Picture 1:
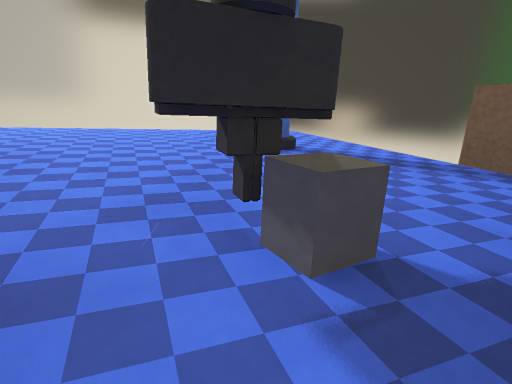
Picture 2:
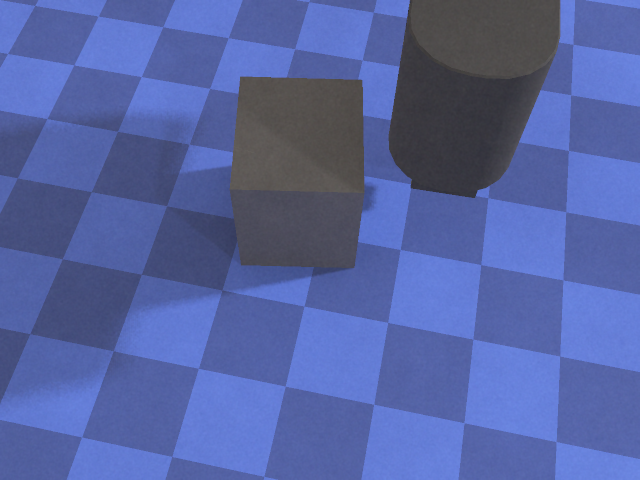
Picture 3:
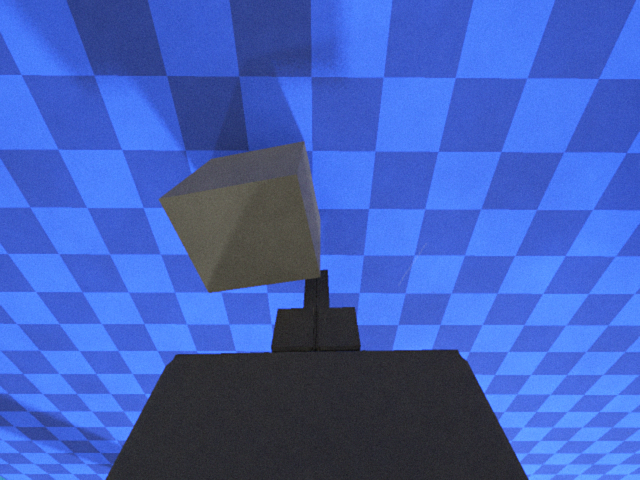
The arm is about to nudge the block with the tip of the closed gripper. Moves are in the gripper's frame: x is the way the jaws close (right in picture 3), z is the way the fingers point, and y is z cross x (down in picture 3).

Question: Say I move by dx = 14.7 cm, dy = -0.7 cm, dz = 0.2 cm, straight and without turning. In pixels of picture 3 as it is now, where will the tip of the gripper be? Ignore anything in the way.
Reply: [589, 264]

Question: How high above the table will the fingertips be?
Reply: 1.7 cm

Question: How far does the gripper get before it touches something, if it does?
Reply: All the way

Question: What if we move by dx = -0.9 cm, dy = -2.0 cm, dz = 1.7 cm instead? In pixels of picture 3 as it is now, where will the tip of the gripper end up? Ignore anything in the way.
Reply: [300, 234]

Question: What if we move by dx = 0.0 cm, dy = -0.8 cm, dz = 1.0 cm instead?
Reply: [317, 259]

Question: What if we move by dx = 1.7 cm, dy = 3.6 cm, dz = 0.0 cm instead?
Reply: [346, 325]

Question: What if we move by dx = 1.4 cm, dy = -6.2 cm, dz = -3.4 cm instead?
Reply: [355, 202]
